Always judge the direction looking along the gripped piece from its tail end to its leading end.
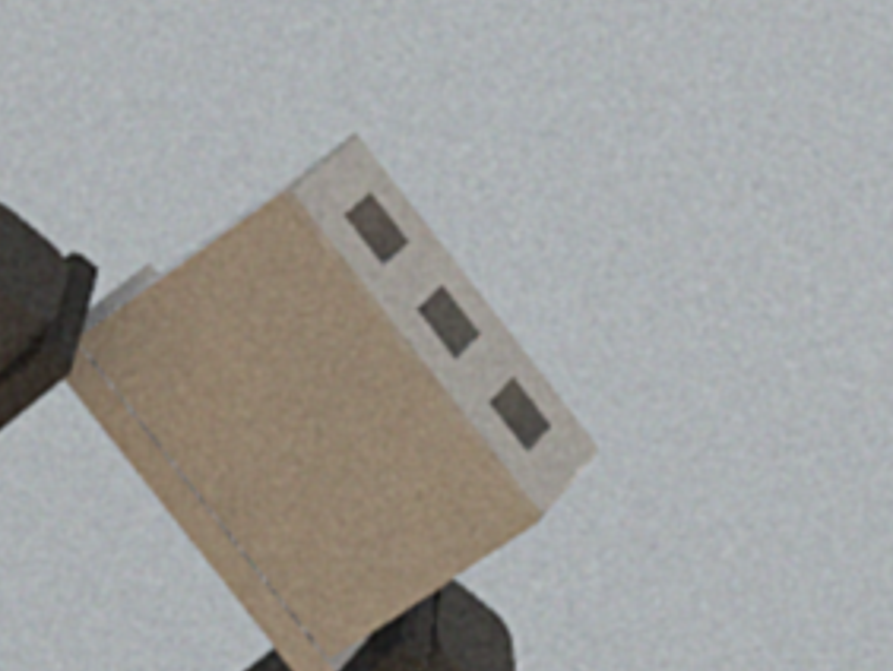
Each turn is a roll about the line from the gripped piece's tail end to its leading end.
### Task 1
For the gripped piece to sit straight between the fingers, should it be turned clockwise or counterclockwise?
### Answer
clockwise
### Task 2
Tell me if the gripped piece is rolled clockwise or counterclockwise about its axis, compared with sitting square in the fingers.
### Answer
counterclockwise
